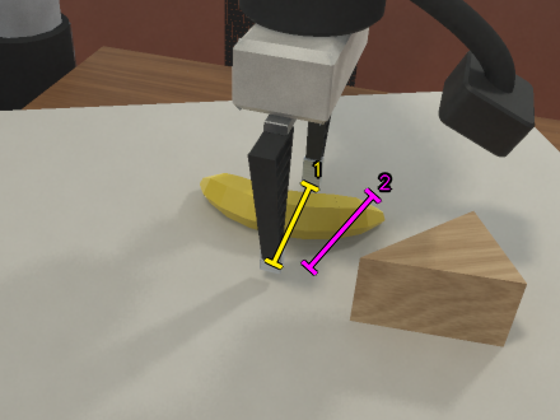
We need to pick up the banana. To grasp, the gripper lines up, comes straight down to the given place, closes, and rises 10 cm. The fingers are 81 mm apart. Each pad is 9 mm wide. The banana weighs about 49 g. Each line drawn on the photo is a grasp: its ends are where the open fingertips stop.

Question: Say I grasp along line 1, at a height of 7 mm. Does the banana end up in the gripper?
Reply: Yes
